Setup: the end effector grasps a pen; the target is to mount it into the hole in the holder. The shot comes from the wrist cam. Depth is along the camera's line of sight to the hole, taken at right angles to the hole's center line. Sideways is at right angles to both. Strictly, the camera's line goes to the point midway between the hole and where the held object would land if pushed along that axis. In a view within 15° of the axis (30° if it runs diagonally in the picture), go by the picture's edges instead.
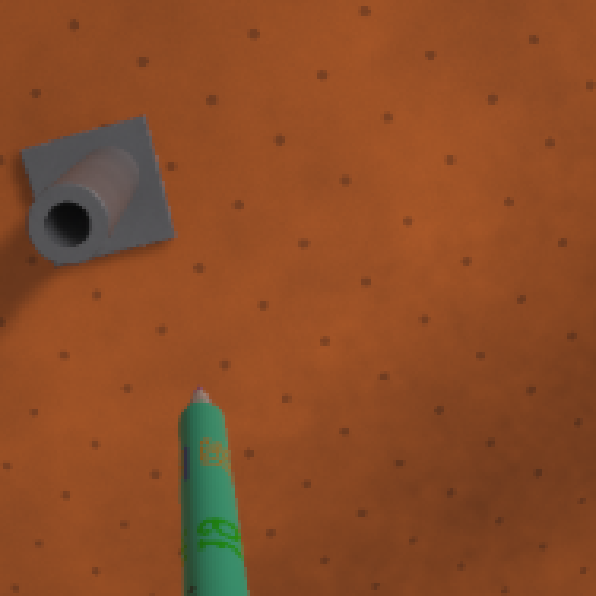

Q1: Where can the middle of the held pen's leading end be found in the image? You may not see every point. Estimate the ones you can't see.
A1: [198, 387]
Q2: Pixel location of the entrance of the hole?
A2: [67, 224]
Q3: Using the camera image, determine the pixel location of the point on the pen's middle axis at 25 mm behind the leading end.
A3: [202, 437]
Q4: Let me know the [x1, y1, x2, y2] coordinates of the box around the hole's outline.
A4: [44, 201, 90, 247]
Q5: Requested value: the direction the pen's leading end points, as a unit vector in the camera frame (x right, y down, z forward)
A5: [-0.09, -0.50, 0.86]
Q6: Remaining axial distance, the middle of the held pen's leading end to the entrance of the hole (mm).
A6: Hard to tell from this far: about 0 to 14 mm. A closer look would help.
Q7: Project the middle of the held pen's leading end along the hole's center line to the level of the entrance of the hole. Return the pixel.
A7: [199, 383]
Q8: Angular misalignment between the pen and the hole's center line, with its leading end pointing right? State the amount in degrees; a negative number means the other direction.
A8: -3
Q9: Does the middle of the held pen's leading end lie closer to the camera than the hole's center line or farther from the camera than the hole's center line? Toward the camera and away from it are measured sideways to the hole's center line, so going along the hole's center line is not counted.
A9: farther
